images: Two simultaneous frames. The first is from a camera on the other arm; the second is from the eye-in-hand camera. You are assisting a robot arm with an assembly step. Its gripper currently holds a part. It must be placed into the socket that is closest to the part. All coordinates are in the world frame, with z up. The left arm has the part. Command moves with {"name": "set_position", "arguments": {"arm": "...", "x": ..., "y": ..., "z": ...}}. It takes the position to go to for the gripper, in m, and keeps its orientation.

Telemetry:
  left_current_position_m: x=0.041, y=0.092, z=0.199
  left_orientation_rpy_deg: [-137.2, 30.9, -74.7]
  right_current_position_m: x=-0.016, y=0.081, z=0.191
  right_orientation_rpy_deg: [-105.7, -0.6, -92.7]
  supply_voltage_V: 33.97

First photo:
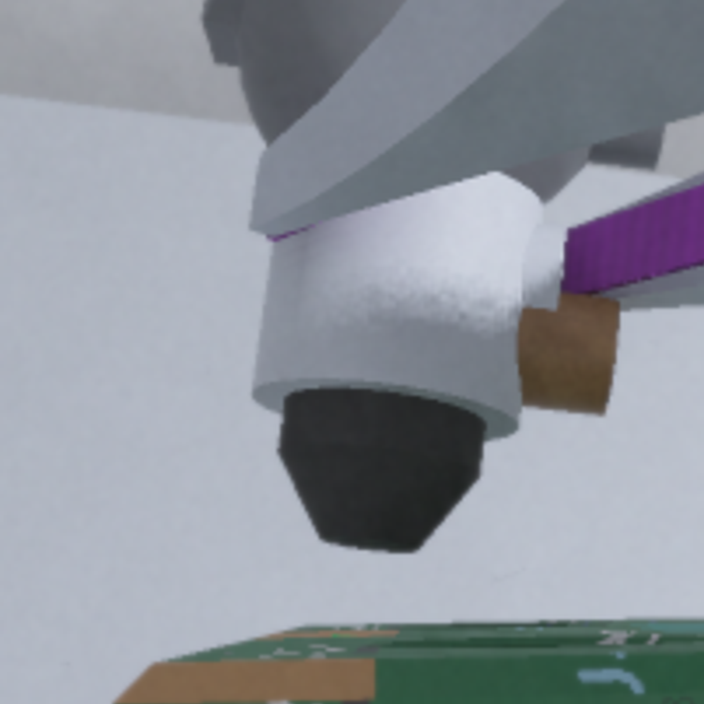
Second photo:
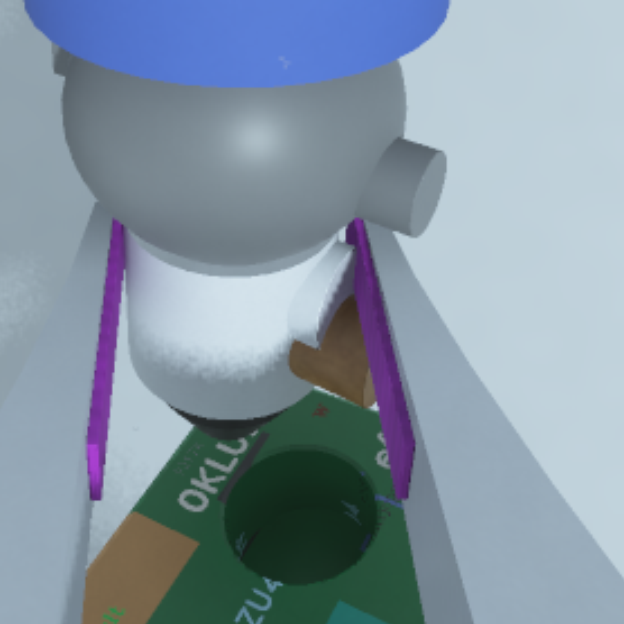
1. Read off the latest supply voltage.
33.97 V
